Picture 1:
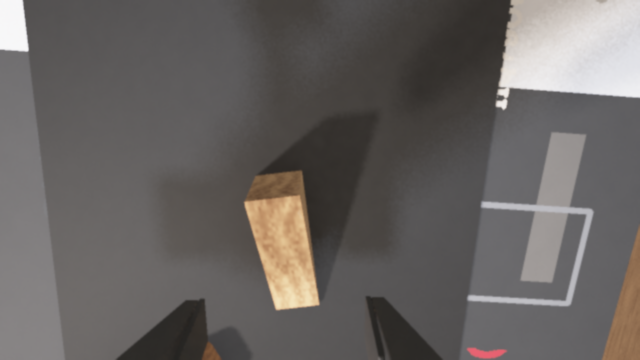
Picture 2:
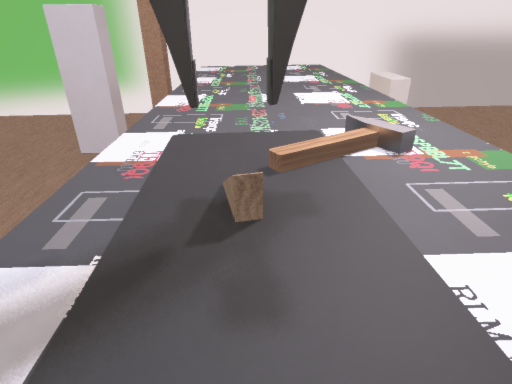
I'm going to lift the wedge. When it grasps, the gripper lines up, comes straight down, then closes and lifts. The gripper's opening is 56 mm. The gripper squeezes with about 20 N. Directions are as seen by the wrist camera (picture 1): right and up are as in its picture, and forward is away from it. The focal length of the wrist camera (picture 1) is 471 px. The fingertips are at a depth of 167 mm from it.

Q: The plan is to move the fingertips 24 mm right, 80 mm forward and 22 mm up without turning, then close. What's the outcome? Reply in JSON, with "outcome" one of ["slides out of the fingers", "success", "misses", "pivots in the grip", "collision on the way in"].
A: {"outcome": "collision on the way in"}
